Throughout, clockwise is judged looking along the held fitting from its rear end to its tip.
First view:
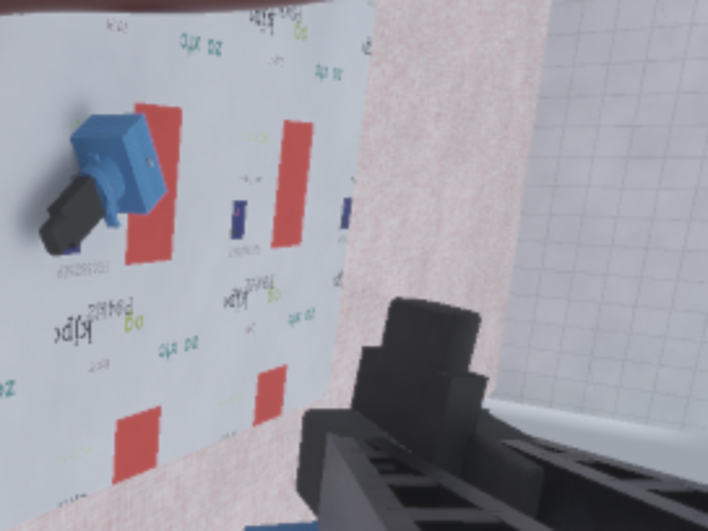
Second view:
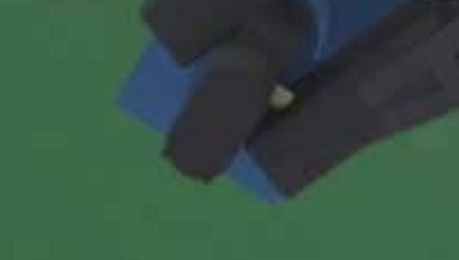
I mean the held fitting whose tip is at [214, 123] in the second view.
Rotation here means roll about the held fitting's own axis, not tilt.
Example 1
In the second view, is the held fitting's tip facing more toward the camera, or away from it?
toward
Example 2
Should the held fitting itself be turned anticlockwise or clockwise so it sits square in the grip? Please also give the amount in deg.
anticlockwise, 21°
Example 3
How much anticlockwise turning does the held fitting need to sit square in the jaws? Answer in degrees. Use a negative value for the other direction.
21
